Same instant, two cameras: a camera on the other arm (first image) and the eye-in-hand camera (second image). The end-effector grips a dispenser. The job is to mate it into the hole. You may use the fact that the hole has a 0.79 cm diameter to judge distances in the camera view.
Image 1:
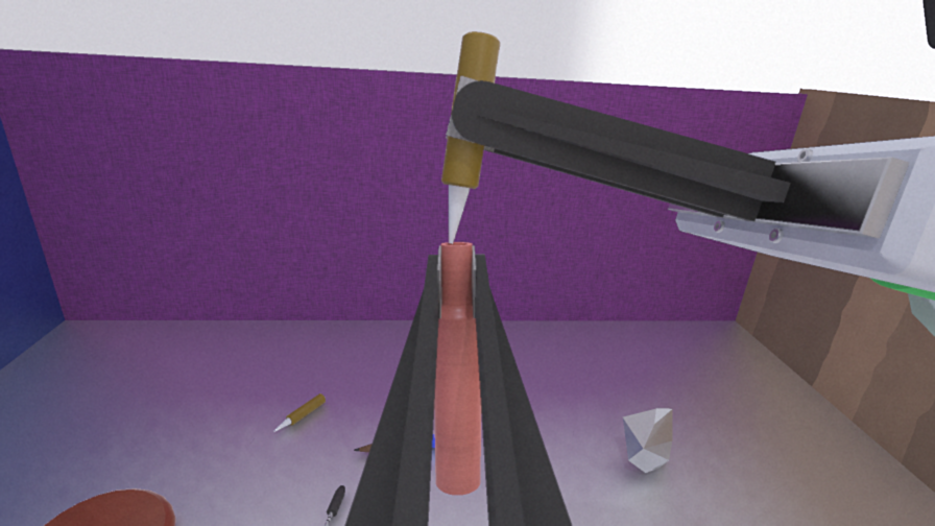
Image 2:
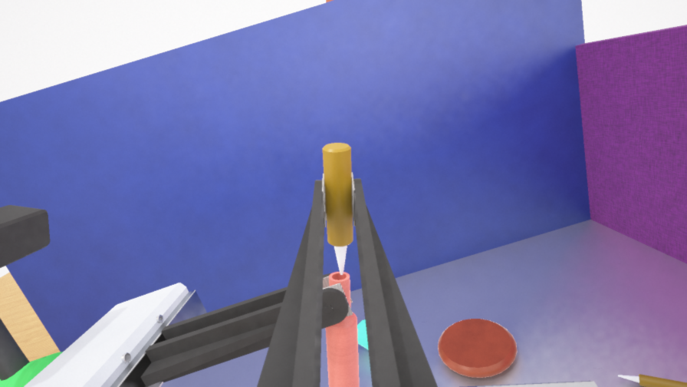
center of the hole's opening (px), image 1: [456, 244]
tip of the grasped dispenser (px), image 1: [450, 243]
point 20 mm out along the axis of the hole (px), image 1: [456, 187]
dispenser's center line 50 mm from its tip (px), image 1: [472, 100]
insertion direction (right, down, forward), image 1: [0.00, 0.99, 0.17]
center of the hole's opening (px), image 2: [339, 276]
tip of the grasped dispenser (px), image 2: [341, 274]
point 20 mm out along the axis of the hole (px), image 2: [337, 241]
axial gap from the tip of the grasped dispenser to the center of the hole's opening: 0 mm
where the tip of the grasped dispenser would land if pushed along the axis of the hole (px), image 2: [341, 274]
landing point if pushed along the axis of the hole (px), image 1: [450, 243]

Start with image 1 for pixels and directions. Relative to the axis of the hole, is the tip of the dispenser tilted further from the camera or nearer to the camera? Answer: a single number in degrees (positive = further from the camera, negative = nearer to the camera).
0

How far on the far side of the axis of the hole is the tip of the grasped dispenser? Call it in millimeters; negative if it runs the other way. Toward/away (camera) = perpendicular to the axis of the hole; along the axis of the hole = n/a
1

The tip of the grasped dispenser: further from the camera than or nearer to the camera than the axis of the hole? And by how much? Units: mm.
further, 1 mm

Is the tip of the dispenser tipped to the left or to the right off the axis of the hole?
left

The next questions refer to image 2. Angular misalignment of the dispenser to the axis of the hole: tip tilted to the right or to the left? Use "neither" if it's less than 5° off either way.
neither

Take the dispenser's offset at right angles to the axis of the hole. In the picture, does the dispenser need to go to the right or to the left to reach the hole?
It needs to go to the left.
